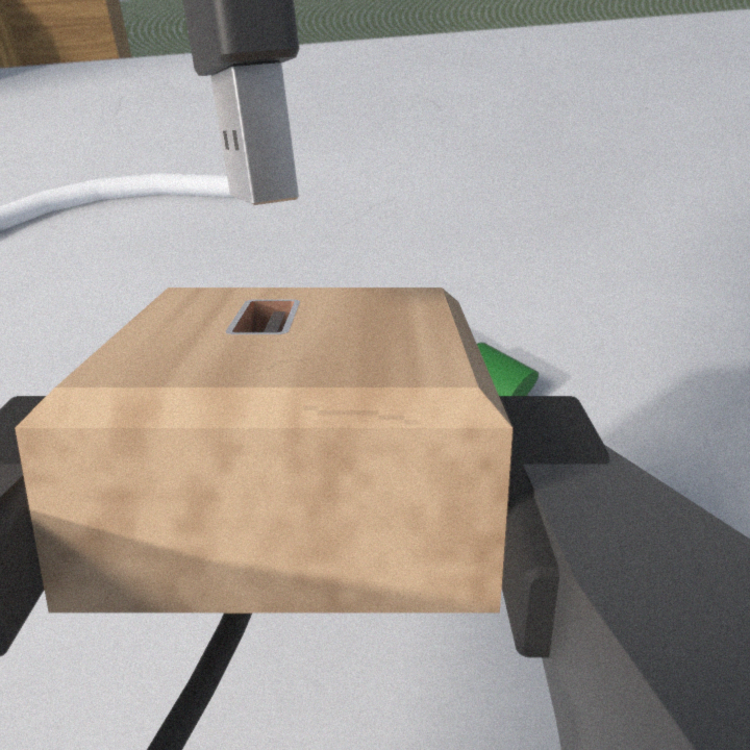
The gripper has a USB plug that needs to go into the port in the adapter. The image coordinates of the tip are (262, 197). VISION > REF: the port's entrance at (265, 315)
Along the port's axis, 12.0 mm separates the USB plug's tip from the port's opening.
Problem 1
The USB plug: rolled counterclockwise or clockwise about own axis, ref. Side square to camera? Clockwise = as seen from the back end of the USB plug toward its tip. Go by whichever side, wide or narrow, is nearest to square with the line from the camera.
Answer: counterclockwise
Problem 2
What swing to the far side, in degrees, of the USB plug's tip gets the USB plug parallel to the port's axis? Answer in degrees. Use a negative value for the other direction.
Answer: +1
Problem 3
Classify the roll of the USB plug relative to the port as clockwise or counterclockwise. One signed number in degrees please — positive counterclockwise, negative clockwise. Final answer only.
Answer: +20
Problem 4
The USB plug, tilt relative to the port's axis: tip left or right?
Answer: right
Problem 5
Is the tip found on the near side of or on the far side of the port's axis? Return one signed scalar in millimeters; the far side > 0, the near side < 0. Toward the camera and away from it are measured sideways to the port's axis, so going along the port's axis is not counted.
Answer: +0.4
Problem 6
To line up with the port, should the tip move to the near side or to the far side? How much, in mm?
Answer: near side, 0.4 mm
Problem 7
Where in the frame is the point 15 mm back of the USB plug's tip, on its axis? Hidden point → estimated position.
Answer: (238, 32)
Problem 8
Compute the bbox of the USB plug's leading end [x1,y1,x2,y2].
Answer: [229, 190, 300, 206]
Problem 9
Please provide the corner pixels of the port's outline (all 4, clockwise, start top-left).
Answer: (251, 301), (294, 301), (281, 333), (231, 333)
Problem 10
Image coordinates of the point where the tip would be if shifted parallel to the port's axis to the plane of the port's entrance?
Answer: (268, 314)
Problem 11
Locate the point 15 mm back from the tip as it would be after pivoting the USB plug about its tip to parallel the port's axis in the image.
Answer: (254, 31)
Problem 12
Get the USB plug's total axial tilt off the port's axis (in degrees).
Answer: 6°
